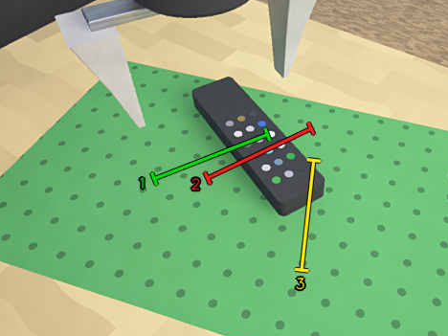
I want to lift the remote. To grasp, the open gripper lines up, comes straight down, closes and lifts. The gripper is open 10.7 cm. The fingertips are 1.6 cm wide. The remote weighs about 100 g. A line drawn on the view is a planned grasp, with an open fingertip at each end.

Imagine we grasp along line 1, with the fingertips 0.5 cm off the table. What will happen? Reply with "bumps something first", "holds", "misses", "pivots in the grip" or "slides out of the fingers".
bumps something first
